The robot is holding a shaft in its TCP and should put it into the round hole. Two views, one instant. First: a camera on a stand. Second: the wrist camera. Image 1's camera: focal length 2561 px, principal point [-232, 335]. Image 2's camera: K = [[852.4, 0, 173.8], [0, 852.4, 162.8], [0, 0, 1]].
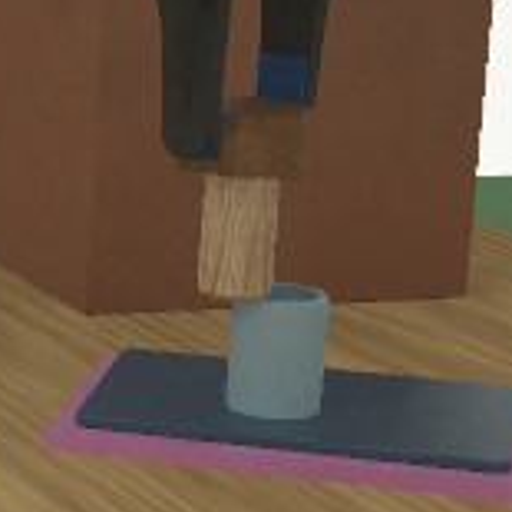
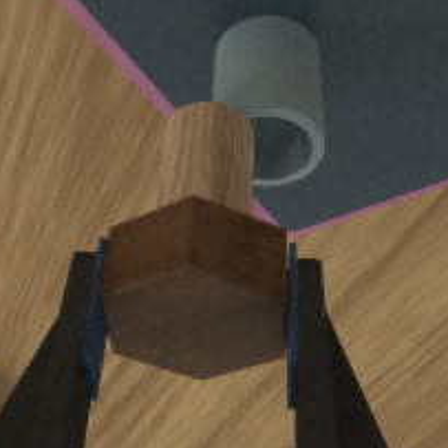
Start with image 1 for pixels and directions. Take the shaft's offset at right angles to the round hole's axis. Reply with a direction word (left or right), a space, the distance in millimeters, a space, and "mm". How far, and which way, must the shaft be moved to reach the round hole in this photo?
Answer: right 10.7 mm

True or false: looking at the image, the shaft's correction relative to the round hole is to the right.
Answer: True

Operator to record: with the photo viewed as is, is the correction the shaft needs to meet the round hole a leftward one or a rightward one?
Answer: Rightward

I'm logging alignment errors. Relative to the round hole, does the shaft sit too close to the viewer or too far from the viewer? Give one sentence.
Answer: It sits too close to the viewer.

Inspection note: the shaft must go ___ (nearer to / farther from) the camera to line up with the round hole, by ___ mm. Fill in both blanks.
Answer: Farther from, 5.5 mm
